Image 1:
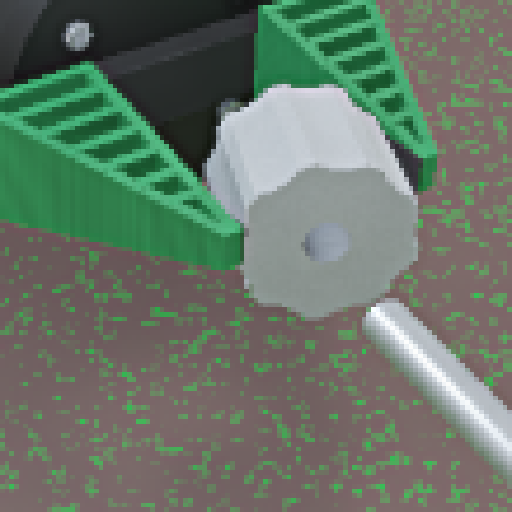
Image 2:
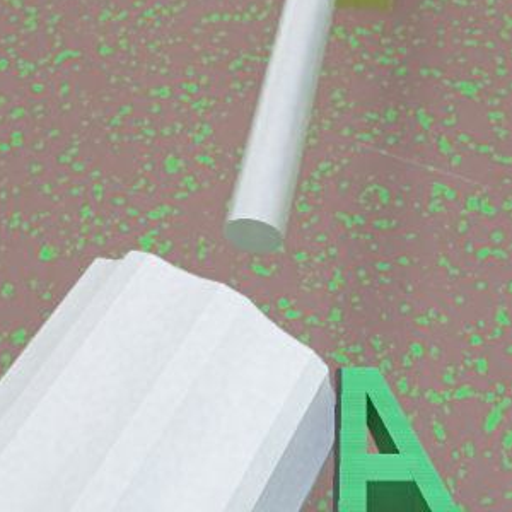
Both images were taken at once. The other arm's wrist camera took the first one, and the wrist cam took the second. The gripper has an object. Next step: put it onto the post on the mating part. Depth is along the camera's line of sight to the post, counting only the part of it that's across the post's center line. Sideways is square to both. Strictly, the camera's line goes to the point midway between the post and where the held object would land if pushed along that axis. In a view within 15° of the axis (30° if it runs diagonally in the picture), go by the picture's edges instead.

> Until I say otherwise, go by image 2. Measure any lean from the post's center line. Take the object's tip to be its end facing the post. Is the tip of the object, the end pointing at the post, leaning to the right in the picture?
Yes
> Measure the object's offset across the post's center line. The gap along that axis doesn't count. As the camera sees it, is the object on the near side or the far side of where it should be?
the near side
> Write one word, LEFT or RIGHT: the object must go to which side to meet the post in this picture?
RIGHT
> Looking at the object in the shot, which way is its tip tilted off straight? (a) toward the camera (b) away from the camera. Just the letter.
a
